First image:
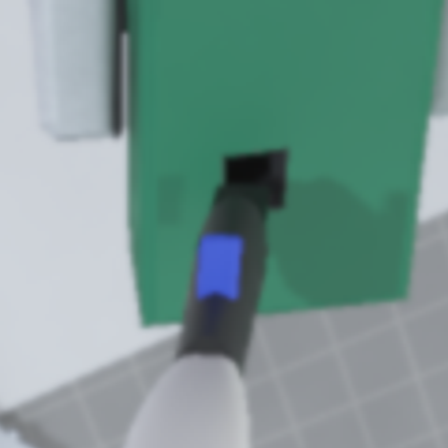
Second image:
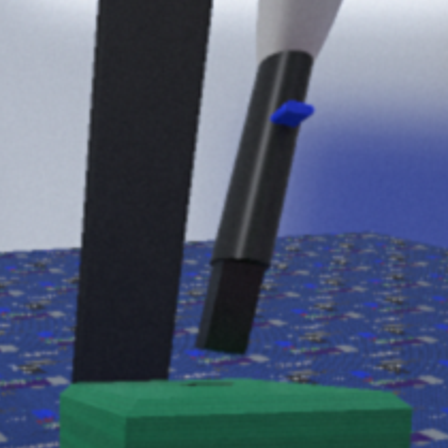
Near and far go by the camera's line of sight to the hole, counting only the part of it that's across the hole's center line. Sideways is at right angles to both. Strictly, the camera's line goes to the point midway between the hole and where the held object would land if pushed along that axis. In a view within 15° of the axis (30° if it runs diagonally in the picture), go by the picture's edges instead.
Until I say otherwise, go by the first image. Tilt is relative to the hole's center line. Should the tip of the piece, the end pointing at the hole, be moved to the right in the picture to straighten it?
No
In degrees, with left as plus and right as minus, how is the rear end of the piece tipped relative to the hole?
+12°
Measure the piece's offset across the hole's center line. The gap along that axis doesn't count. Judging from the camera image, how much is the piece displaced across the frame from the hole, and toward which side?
1.3 mm toward the left
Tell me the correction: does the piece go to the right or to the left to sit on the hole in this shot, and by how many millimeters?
To the right, 1.3 millimeters
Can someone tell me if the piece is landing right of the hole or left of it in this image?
It's landing left of it.
